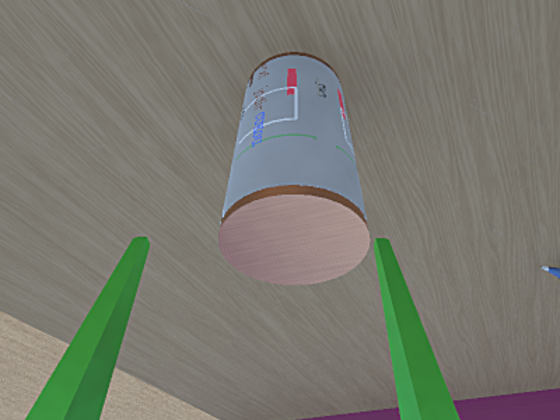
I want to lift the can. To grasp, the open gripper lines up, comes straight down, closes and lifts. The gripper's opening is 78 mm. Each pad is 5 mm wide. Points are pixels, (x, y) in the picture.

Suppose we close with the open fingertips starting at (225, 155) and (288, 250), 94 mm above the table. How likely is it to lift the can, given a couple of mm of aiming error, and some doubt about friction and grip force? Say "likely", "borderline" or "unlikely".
borderline
